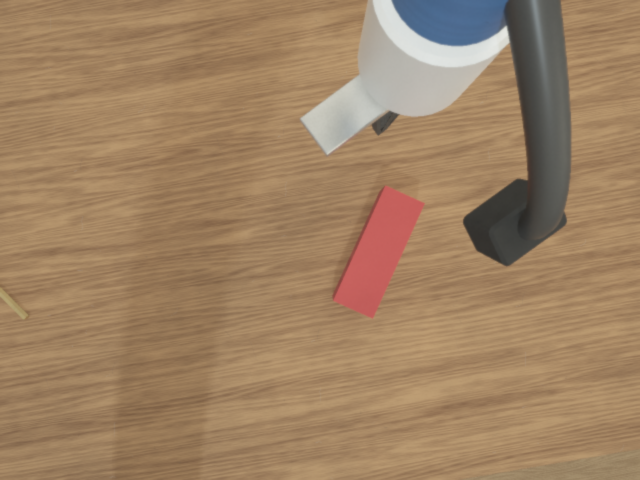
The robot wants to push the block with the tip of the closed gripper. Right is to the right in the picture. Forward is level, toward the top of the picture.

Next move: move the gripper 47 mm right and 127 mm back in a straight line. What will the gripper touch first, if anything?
Nothing
